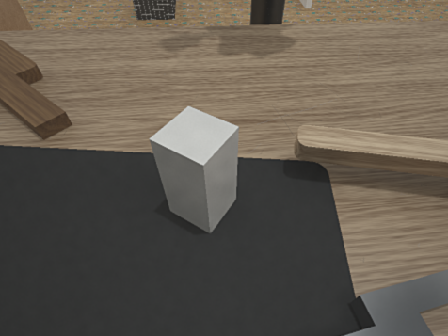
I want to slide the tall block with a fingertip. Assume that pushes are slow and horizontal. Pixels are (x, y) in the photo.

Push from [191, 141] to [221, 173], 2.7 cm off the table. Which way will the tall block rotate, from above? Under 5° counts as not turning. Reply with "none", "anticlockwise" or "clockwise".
clockwise
